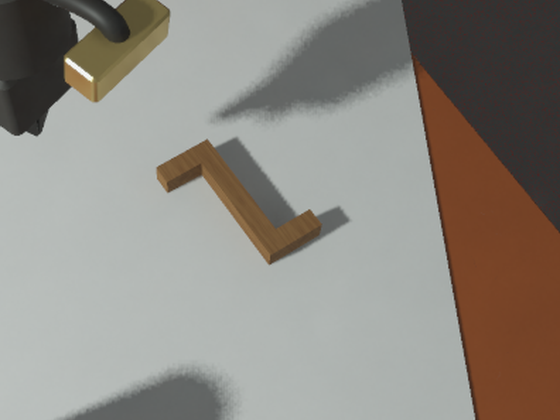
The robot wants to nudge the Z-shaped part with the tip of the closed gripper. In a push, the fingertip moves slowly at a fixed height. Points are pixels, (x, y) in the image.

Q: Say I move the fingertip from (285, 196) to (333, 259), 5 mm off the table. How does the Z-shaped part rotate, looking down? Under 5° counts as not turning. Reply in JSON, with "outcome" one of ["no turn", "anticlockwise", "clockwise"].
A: {"outcome": "clockwise"}
